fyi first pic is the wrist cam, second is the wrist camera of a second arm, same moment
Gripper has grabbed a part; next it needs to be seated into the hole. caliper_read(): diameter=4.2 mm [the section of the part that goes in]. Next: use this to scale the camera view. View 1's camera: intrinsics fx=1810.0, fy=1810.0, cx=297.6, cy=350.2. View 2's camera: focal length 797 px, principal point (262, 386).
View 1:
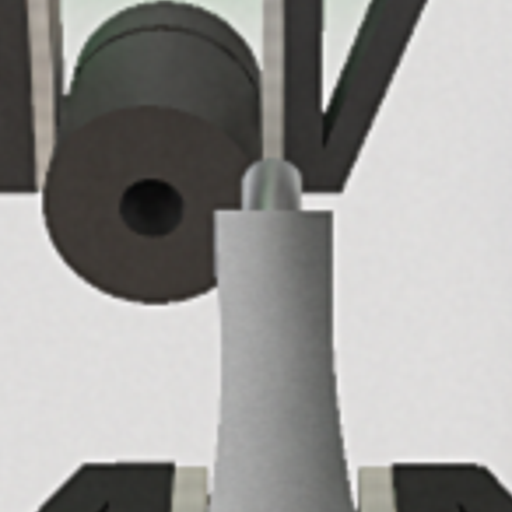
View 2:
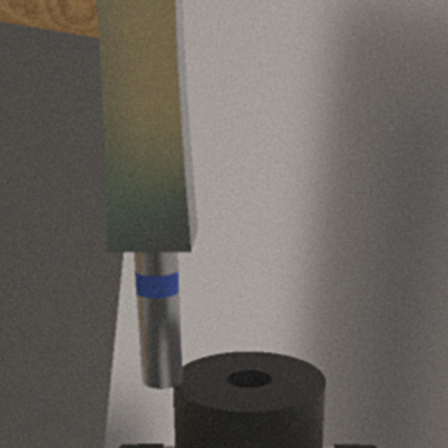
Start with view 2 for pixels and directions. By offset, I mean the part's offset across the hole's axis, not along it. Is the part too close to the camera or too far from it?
Too close

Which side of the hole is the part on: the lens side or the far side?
the lens side

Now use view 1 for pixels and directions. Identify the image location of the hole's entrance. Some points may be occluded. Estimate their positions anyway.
(152, 208)

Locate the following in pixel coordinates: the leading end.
(272, 183)

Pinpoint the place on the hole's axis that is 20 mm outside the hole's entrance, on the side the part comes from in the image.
(133, 343)

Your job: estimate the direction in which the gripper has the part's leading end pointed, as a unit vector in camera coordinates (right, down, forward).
[-0.02, -0.50, 0.87]

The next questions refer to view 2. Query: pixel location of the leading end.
(162, 381)

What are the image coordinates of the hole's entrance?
(249, 378)

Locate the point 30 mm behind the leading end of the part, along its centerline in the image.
(145, 61)

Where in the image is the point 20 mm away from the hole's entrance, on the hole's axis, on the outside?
(250, 184)

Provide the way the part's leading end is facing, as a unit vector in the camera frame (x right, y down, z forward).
[0.00, 0.92, 0.40]

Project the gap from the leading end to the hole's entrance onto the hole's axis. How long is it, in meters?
0.0007 m

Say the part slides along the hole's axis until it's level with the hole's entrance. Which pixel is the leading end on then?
(162, 387)

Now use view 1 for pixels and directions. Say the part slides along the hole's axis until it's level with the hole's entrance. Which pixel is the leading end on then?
(272, 179)

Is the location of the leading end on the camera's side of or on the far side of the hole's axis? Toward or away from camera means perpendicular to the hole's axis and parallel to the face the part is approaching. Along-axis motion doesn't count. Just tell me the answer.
Camera's side

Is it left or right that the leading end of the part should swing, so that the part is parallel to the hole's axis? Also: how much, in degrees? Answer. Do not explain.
Right, 0.6°

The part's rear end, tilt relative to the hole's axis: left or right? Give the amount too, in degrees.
Right, 0.6°

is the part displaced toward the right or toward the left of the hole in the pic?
toward the right

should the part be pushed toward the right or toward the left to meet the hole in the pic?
toward the left
